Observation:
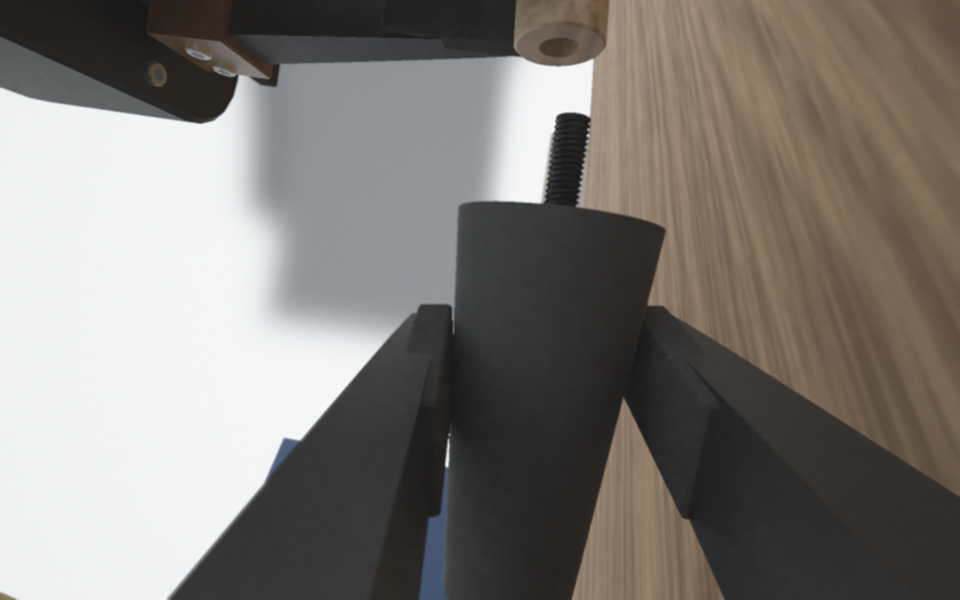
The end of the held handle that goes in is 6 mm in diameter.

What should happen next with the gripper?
Swing the held handle's tail end 4° right, pivoting on its tip. Move the held handle 3.0 mm left and 1.8 mm to the near side. Then push it straight in.
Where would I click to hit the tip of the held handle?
(573,117)
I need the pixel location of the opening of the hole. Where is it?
(559,48)
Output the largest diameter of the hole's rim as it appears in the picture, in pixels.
42 px
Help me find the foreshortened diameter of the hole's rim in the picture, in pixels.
19 px
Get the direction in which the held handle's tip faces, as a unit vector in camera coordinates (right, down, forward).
[0.13, -0.99, -0.05]
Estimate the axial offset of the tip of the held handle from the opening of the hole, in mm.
10.4 mm
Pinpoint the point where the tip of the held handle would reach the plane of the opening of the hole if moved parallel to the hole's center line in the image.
(577,53)
